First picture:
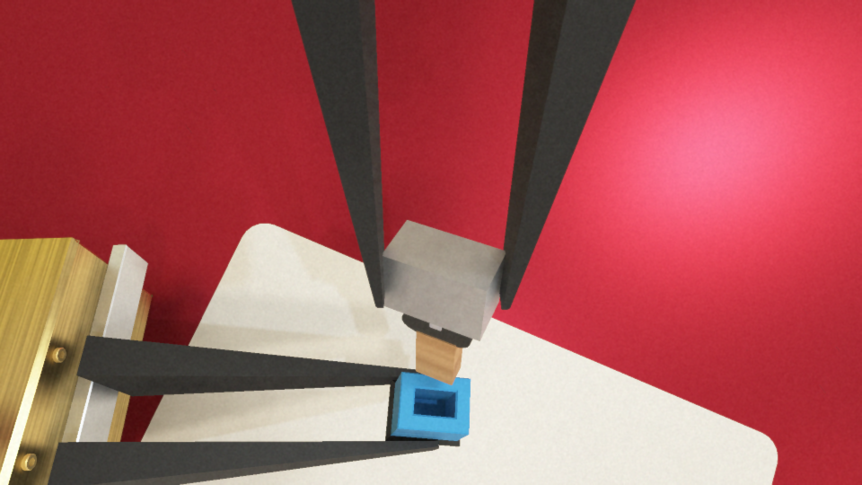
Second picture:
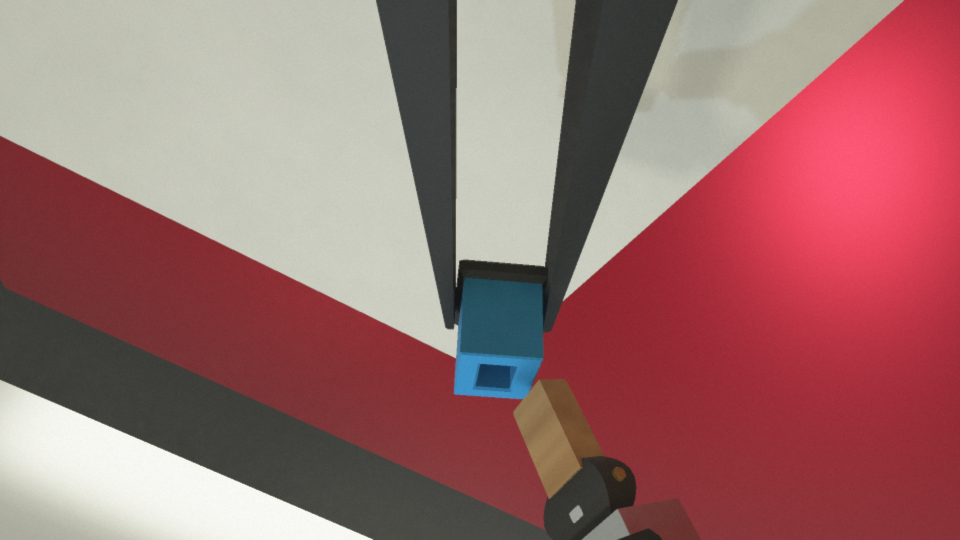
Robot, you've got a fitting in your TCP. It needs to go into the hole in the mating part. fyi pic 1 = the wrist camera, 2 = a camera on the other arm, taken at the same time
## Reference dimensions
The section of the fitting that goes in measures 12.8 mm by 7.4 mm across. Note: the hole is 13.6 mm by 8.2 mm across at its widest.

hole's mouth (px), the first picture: [435, 402]
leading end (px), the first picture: [438, 370]
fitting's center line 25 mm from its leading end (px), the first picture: [440, 321]
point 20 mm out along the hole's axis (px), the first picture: [447, 391]
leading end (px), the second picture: [538, 395]
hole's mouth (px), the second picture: [495, 378]
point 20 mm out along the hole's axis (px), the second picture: [493, 467]
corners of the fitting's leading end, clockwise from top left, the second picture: [539, 379], [564, 379], [538, 409], [513, 411]
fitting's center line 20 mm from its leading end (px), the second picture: [575, 476]
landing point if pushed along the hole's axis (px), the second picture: [538, 381]
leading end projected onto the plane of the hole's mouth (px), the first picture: [436, 372]
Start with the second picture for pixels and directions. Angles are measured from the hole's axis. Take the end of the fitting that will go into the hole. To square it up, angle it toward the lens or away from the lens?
Toward the lens
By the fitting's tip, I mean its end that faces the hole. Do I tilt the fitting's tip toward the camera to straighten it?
Yes.
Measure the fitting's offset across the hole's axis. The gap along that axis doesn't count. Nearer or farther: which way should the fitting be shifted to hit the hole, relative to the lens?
Nearer
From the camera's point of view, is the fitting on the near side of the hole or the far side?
The far side.
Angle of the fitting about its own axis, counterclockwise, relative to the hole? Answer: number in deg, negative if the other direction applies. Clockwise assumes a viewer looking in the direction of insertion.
-23
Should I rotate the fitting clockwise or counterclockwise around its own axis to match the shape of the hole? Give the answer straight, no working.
counterclockwise
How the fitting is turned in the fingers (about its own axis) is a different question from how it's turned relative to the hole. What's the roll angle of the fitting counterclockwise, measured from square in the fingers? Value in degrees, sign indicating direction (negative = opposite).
-24
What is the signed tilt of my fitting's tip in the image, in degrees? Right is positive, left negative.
-22°
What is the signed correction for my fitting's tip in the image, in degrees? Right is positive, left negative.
22°
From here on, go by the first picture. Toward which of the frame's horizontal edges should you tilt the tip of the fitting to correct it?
Toward the top edge
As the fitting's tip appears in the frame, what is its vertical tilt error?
Tip tilted down
